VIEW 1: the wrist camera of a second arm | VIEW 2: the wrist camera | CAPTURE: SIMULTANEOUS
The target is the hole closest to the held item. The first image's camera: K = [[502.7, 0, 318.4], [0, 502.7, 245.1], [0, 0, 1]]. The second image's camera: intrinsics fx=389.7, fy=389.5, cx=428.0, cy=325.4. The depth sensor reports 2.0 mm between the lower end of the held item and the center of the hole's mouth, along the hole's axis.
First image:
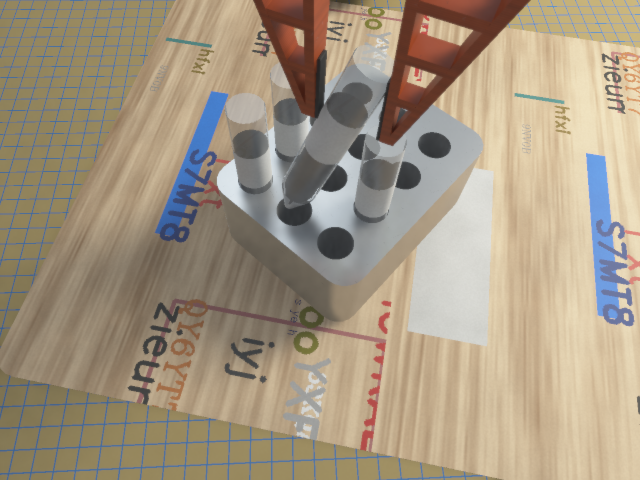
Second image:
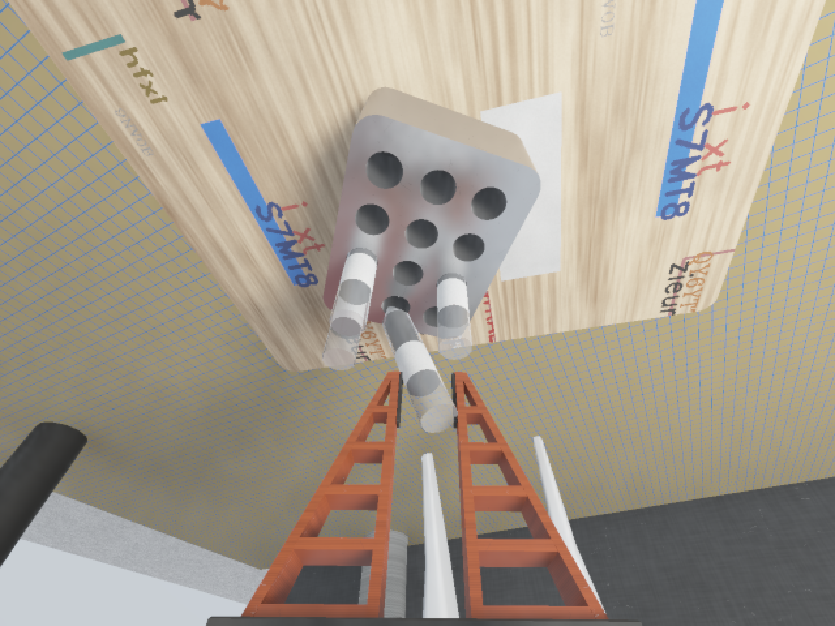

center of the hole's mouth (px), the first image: (294, 210)
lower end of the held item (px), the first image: (288, 205)
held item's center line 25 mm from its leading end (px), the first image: (310, 170)
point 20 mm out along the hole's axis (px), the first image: (293, 182)
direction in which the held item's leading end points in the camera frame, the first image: [-0.36, 0.45, 0.82]
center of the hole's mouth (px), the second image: (396, 307)
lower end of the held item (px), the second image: (390, 309)
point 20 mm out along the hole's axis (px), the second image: (393, 333)
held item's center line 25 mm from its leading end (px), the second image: (402, 336)
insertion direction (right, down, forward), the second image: [0.01, -0.69, 0.73]
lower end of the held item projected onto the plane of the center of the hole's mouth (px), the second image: (391, 306)
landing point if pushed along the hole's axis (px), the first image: (288, 207)
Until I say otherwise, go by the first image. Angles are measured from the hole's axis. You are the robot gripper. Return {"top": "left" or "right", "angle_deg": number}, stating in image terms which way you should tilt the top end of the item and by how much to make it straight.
{"top": "left", "angle_deg": 20}
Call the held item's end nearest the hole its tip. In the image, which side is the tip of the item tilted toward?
Left
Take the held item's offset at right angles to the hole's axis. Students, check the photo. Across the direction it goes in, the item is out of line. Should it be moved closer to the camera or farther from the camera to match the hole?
Closer
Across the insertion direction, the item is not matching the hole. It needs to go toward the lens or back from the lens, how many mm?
Toward the lens, 1.3 mm.
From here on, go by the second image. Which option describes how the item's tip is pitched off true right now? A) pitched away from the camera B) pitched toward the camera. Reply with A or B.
A
